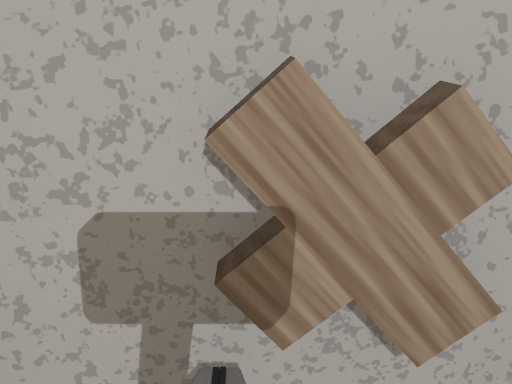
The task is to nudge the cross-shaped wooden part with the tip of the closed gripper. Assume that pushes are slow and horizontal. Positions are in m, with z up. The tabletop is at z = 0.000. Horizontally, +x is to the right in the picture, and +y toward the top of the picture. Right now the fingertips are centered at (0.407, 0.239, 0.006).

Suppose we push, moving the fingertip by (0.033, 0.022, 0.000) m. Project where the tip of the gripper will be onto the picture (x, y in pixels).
(330, 311)

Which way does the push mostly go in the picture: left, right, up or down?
right

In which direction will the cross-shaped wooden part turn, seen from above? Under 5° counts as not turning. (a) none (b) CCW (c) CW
b

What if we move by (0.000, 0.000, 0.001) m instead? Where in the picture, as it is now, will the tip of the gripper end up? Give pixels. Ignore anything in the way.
(219, 375)
